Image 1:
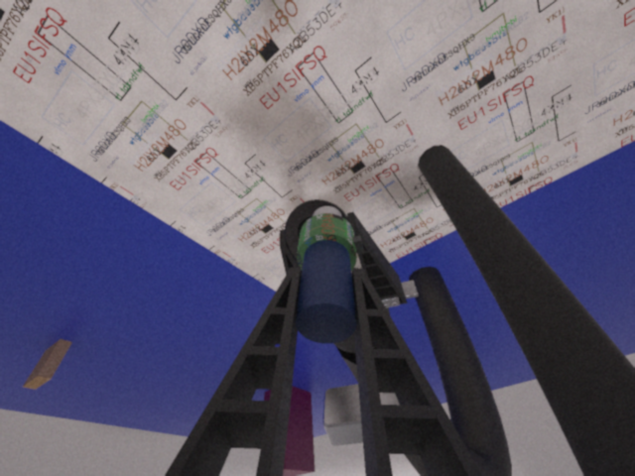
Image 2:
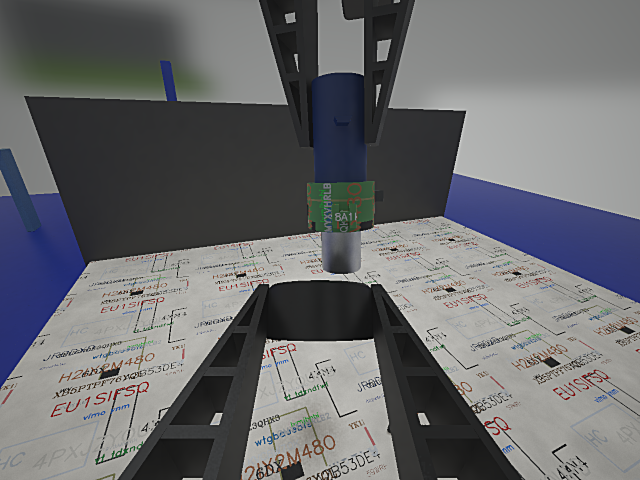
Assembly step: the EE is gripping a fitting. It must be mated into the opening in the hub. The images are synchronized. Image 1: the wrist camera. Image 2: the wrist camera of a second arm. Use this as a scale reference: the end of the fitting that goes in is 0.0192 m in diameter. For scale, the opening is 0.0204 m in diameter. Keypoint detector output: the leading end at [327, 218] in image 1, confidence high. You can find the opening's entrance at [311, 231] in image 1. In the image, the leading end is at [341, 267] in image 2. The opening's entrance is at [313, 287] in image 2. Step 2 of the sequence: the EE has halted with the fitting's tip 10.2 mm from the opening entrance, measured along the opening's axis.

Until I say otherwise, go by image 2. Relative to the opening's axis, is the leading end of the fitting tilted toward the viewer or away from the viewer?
away
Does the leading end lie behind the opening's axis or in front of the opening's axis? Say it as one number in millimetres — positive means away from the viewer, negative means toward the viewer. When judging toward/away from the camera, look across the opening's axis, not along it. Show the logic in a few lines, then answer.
Leading end at [341, 267], opening at [313, 287]
Gap along the axis ≈ 10.2 mm
Pushed straight in, it lands at [341, 288]
Its miss has a component of 1.5 px away from the viewer
Scale that way ≈ 0.24 px/mm
Offset = 1.5 / 0.24 = 6.2 mm
Answer: 6.2
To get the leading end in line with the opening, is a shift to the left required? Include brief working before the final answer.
Leading end at [341, 267], opening at [313, 287]
Gap along the axis ≈ 10.2 mm
Pushed straight in, it lands at [341, 288]
Its miss has a component of 28.0 px to the right
Scale that way ≈ 2.1 px/mm
Offset = 28.0 / 2.1 = 13.3 mm
Answer: yes
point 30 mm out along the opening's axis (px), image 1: [303, 235]
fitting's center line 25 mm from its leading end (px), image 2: [340, 217]
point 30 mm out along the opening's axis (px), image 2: [314, 226]
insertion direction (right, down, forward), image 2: [0.00, 0.96, -0.28]
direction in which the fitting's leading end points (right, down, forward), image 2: [0.03, 0.97, 0.22]
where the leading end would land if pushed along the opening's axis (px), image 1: [328, 218]
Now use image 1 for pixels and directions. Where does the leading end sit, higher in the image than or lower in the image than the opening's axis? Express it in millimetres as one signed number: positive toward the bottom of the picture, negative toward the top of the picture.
-9.0
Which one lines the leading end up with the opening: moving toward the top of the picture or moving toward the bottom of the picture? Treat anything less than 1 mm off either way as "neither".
down
